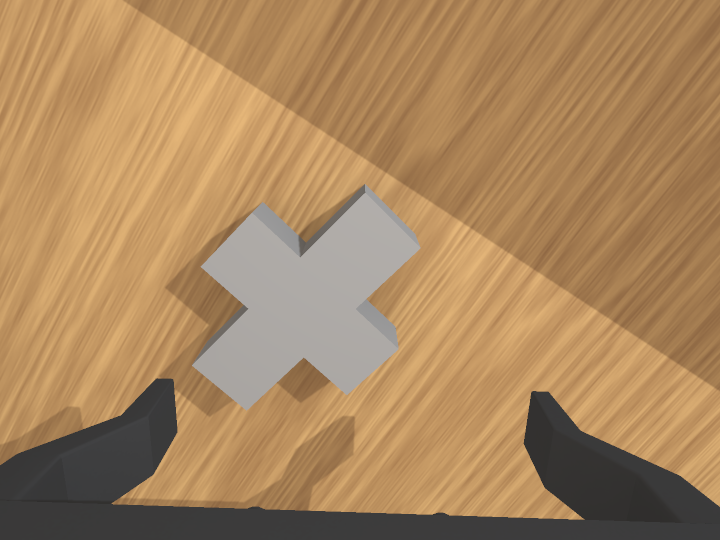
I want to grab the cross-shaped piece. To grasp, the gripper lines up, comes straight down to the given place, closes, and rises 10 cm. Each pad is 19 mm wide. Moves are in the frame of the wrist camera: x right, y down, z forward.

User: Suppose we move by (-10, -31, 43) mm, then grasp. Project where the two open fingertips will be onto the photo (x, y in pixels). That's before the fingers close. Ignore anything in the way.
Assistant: (188, 294) and (466, 304)

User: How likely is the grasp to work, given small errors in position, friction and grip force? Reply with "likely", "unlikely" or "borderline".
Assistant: likely

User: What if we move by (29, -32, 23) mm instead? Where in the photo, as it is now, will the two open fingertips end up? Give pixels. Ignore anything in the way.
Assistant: (283, 294) and (590, 305)

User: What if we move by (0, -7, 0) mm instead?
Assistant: (175, 384) and (527, 396)

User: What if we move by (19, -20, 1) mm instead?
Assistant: (240, 338) and (588, 350)

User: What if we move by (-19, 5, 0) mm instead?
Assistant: (111, 424) and (463, 436)

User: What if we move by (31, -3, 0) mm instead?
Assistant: (278, 395) and (629, 407)

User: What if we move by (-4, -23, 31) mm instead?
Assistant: (194, 320) and (488, 331)
